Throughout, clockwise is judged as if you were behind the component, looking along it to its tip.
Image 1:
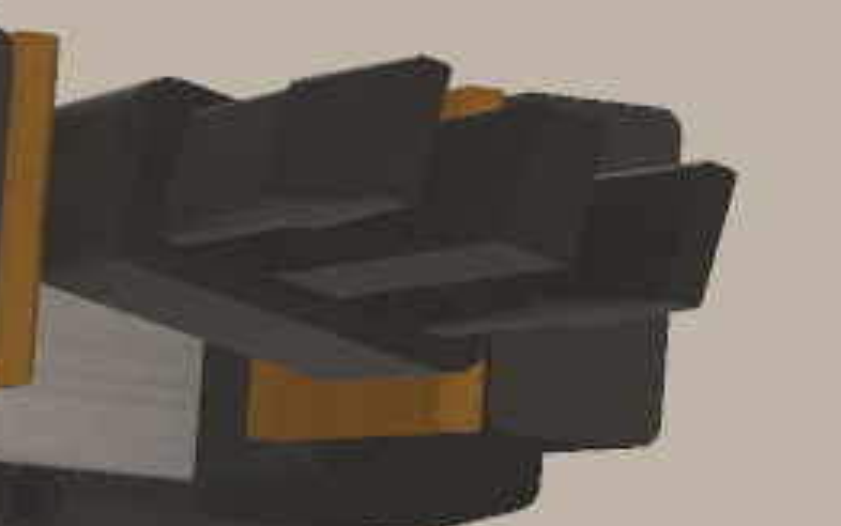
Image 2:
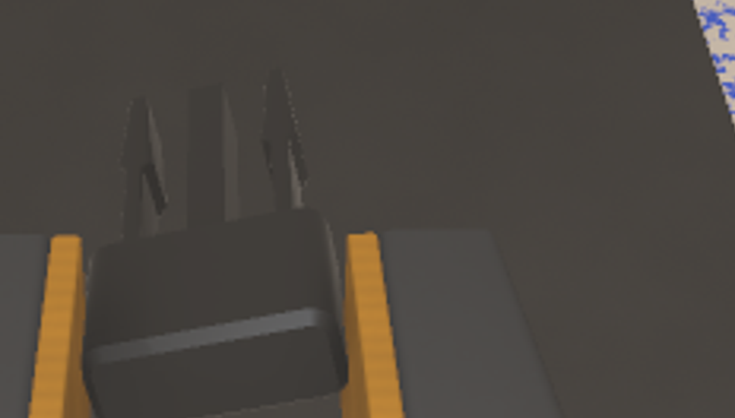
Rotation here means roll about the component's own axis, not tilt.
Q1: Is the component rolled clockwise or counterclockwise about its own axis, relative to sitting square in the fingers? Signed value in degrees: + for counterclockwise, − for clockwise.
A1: +13
